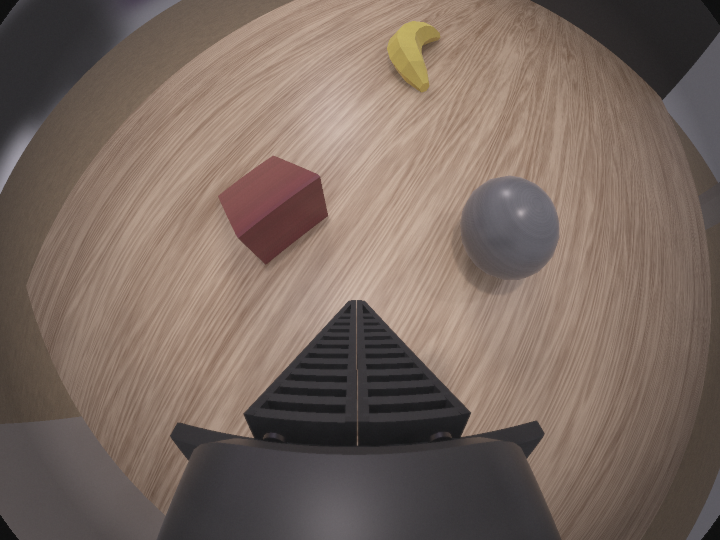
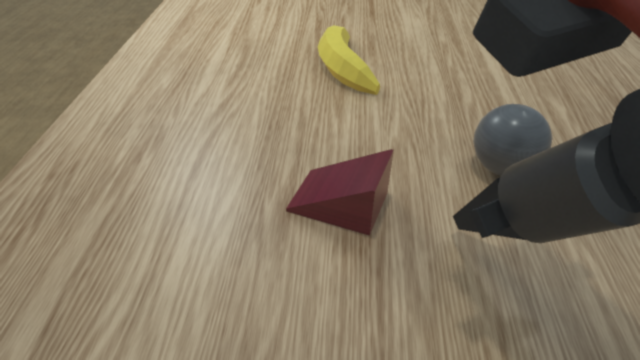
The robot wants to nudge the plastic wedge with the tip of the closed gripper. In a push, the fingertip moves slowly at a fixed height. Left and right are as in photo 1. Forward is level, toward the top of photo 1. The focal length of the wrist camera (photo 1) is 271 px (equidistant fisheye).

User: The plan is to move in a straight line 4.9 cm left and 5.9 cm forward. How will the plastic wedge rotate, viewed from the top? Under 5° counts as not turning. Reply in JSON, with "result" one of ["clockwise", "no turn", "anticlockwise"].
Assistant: {"result": "no turn"}

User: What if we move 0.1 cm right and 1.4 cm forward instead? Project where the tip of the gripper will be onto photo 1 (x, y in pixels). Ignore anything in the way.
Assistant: (358, 281)
